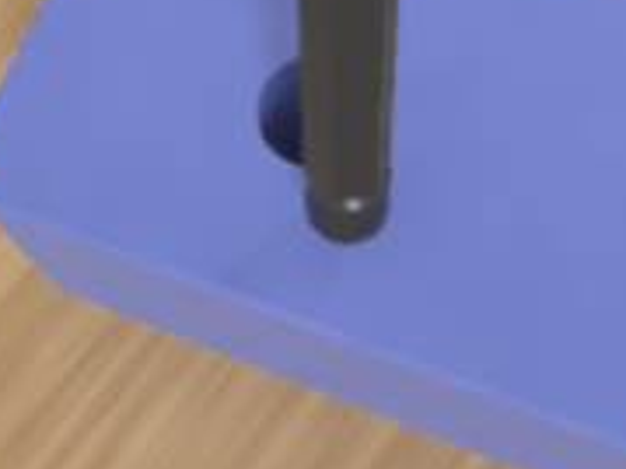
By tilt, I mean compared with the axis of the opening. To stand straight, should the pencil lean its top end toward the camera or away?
toward
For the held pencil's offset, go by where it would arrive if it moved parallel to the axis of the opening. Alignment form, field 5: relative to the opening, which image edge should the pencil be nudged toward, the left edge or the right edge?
Left edge
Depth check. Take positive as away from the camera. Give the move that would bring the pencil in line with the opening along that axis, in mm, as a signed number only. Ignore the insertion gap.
+13.4
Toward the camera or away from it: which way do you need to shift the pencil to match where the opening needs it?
Away
